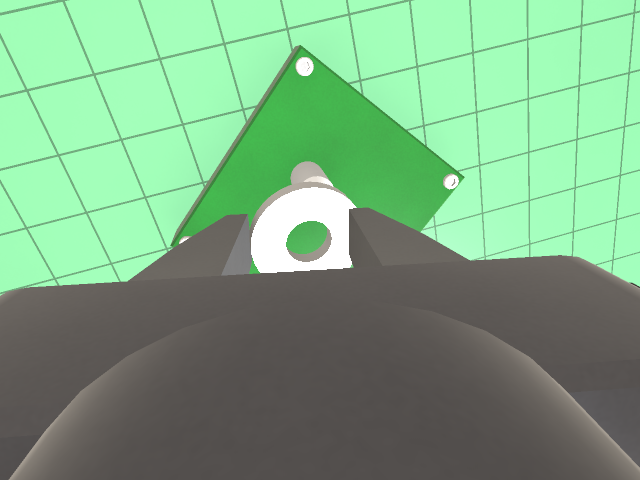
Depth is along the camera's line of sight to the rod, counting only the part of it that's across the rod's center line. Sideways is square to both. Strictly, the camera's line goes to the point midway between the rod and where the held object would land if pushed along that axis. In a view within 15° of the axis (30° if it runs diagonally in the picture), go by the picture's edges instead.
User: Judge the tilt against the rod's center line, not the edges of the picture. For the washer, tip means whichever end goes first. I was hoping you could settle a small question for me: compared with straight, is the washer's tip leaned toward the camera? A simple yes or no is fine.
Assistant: Yes

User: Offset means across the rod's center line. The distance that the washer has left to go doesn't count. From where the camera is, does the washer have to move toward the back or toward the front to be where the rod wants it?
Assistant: front

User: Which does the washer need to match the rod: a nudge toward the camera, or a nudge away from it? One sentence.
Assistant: It needs a nudge toward the camera.

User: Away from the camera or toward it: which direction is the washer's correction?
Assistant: Toward the camera.

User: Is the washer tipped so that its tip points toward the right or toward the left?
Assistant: Its tip points toward the left.

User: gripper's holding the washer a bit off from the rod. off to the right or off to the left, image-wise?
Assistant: to the left
